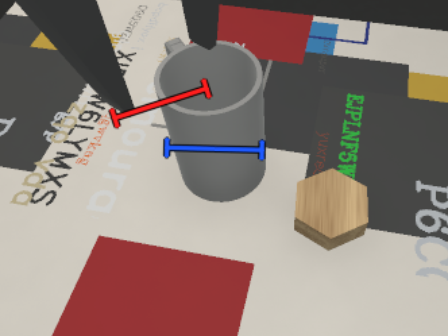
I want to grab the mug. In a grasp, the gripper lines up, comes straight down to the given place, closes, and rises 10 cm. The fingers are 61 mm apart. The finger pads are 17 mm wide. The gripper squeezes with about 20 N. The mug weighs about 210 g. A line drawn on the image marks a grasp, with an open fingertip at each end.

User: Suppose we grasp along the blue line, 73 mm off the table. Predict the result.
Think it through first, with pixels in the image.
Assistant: Open fingertips: (166, 147) and (261, 150)
Way in: clear.
The fingers overlap it by 26 mm from their tips.
They meet a corner or a slope.
That's too steep for friction to hold.
Answer: It slips out as the fingers close.
